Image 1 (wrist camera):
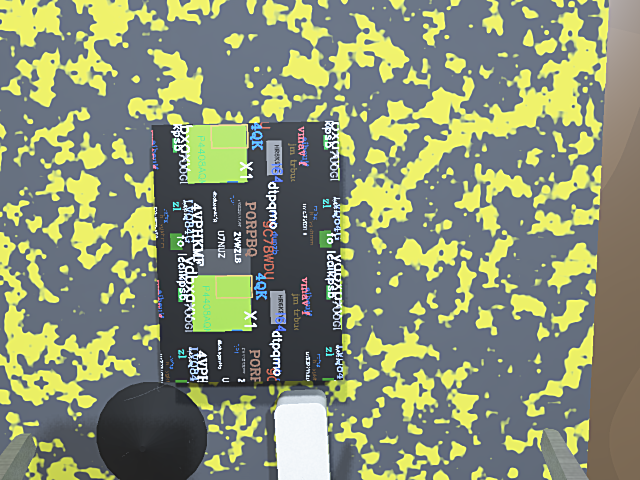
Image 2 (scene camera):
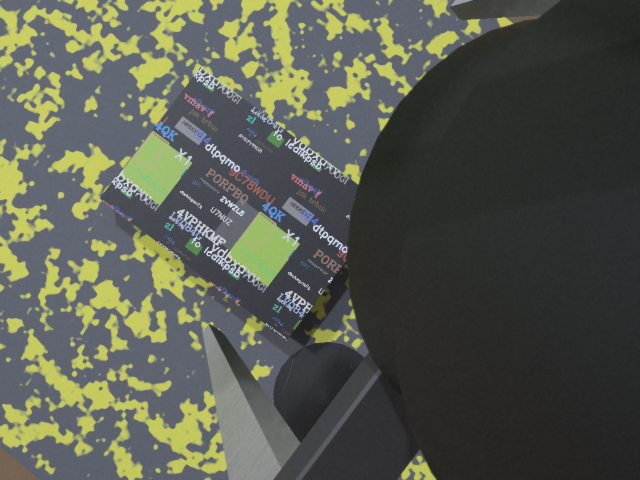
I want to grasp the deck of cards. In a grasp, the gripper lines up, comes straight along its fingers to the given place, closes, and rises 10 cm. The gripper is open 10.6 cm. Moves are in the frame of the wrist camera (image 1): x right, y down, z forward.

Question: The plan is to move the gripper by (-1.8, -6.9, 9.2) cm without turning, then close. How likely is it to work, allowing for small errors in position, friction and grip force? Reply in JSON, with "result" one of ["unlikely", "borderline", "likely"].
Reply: {"result": "unlikely"}

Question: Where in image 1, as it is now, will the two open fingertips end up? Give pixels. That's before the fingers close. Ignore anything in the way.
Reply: (104, 166) and (397, 161)

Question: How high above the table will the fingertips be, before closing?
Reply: 2.4 cm
